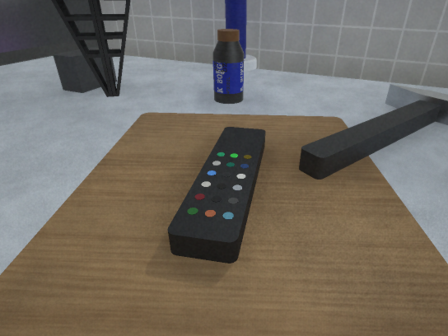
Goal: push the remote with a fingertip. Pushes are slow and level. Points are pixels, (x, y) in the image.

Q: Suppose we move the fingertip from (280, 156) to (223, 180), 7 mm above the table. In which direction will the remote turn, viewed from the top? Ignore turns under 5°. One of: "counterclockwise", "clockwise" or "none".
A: counterclockwise
